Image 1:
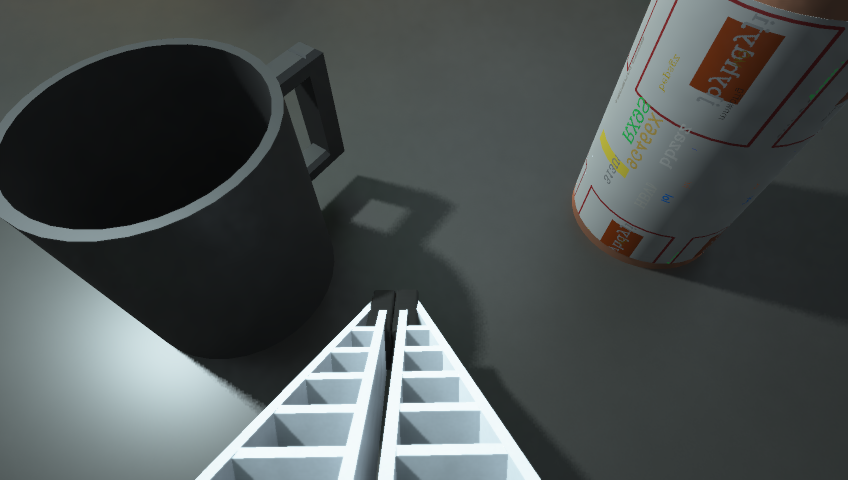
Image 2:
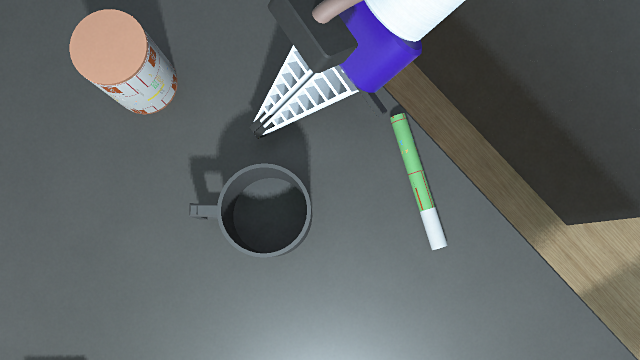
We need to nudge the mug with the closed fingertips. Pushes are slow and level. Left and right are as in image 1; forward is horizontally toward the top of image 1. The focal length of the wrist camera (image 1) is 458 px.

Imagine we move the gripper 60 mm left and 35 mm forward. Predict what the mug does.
It slides along with almost no turn.

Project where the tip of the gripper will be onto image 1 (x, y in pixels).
(245, 226)

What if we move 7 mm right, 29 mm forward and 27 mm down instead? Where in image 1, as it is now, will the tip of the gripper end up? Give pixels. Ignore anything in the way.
(419, 270)

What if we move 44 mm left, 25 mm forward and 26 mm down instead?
(299, 279)

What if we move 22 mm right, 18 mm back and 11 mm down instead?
(460, 367)
